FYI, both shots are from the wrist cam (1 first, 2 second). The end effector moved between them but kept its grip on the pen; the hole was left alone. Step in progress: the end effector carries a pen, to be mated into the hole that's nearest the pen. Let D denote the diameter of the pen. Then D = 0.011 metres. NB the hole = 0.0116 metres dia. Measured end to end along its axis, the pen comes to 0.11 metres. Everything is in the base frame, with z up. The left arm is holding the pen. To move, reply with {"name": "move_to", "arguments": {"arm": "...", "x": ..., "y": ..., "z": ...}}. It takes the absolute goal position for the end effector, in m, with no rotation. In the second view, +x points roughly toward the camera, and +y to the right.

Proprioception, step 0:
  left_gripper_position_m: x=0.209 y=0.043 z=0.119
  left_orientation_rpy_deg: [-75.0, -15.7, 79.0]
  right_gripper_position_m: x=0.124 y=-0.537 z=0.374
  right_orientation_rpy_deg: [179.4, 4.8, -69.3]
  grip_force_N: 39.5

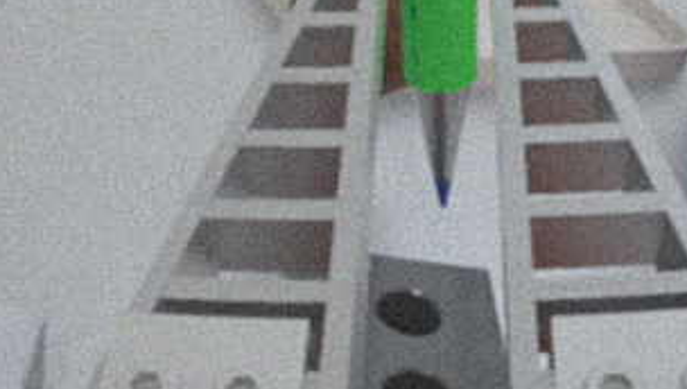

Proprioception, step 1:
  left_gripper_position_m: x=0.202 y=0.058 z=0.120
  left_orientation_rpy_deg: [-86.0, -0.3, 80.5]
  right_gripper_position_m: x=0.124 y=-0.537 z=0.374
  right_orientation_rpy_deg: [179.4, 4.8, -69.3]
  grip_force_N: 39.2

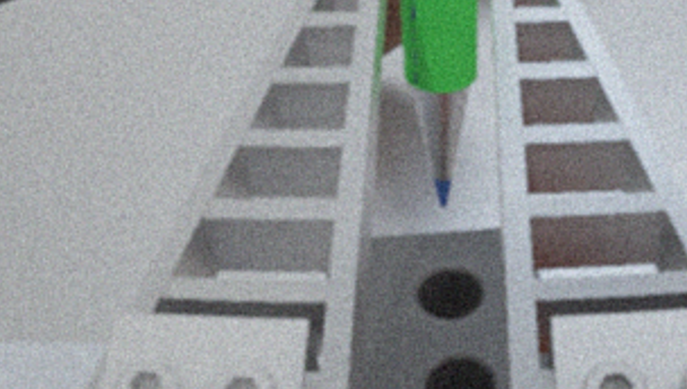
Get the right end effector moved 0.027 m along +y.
{"name": "move_to", "arguments": {"arm": "right", "x": 0.124, "y": -0.510, "z": 0.374}}
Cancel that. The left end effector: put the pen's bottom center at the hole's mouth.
{"name": "move_to", "arguments": {"arm": "left", "x": 0.199, "y": 0.059, "z": 0.094}}
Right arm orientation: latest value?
[179.4, 4.8, -69.3]
